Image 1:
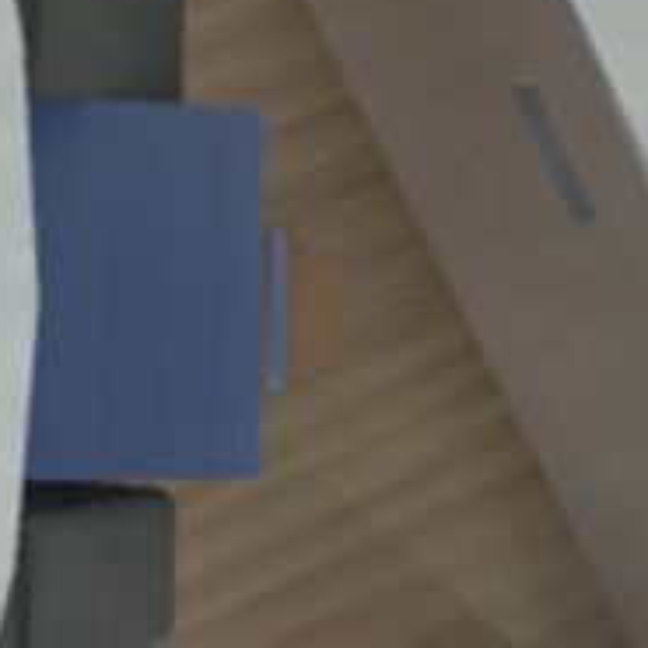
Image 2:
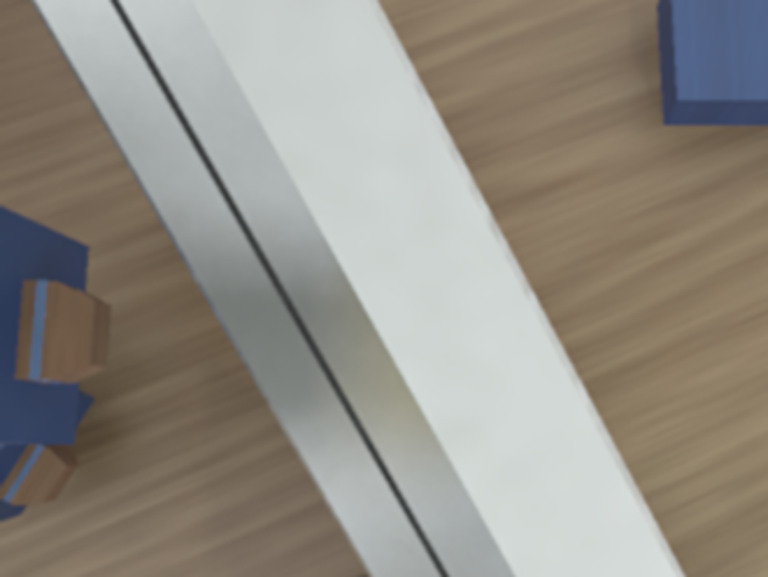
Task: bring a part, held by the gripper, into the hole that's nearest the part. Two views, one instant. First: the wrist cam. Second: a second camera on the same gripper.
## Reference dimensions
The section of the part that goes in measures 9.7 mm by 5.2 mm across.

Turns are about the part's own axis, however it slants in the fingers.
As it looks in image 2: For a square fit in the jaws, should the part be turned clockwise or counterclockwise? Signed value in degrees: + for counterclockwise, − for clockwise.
8
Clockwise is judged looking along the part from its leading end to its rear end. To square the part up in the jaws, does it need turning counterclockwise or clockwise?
counterclockwise
